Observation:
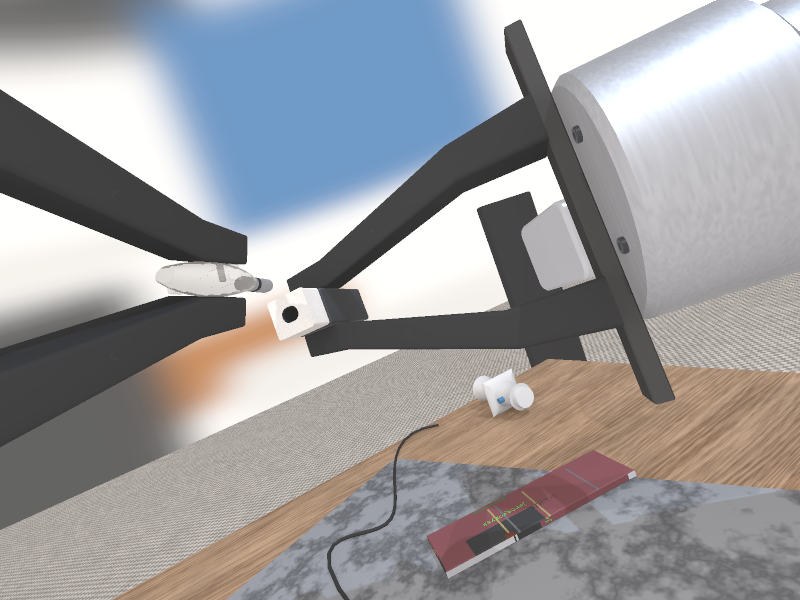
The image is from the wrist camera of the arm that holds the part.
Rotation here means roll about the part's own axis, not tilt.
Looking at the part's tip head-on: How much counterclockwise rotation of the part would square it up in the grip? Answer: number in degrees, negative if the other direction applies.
+20
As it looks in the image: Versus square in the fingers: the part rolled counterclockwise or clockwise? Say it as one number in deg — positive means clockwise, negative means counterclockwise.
-20
